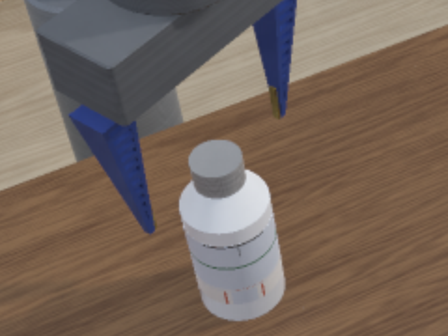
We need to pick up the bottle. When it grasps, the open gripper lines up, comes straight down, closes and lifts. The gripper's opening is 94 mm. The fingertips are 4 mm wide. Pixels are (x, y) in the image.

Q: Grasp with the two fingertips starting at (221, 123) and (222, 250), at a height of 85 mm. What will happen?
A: It's held firmly, and lifts cleanly.
